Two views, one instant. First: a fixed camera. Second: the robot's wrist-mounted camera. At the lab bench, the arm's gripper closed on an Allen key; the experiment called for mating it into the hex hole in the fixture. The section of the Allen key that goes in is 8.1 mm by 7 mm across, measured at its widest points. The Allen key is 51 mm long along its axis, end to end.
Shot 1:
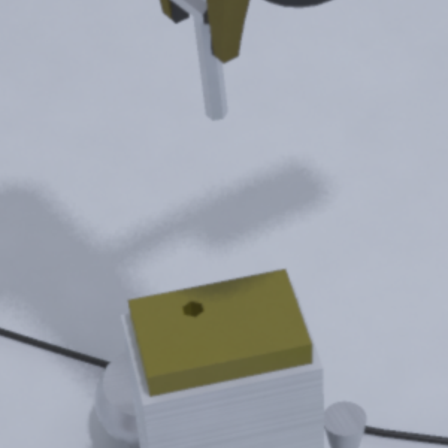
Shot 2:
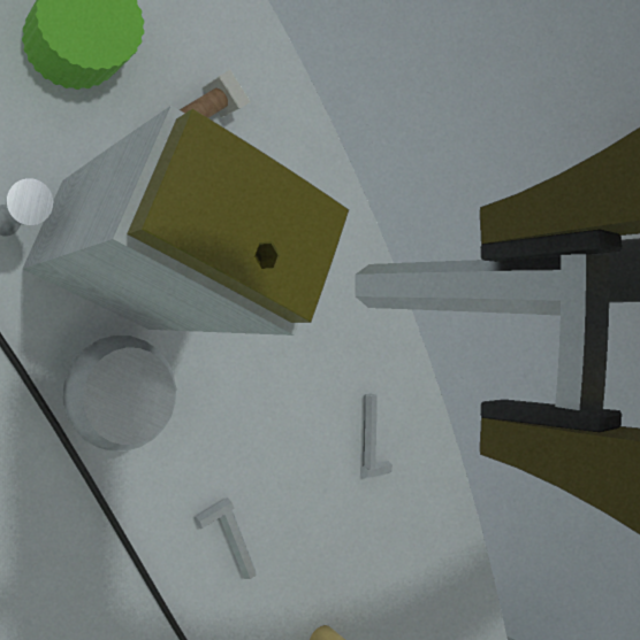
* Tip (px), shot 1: (217, 114)
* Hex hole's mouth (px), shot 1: (192, 308)
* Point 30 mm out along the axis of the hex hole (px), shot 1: (187, 253)
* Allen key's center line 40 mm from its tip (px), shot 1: (206, 25)
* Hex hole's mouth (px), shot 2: (267, 255)
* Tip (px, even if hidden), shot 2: (367, 286)
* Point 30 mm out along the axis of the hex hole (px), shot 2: (328, 247)
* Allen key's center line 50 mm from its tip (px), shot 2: (605, 286)
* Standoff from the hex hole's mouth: 74.6 mm
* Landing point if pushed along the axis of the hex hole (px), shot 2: (190, 296)
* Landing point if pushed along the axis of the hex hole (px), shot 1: (227, 258)
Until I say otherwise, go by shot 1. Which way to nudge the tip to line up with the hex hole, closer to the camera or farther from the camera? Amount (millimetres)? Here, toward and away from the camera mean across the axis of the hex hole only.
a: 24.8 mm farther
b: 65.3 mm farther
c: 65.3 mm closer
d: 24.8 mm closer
d
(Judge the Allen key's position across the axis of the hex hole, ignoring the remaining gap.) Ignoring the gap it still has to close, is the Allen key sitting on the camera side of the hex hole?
No
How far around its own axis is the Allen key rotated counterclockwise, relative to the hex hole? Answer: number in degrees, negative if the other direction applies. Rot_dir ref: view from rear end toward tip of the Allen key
24
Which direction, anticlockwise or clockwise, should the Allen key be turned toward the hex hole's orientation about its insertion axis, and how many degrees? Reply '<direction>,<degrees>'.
clockwise,24
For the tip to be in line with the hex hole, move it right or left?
Left
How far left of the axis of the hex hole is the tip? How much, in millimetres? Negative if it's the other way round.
-14.9
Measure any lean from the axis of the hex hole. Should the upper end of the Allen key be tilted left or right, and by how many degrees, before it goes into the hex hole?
Right, 2 degrees
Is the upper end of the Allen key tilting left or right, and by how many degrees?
Left, 2 degrees
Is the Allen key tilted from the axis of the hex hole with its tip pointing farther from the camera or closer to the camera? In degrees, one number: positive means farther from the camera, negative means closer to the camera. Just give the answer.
-1
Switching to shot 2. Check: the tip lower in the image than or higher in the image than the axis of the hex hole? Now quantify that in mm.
Lower, 9.3 mm
